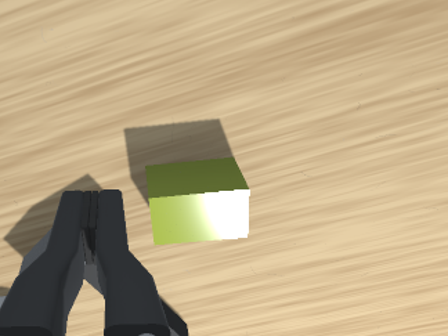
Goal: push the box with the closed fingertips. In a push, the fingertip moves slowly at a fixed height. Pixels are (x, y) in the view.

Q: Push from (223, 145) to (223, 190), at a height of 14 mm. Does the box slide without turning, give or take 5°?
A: No
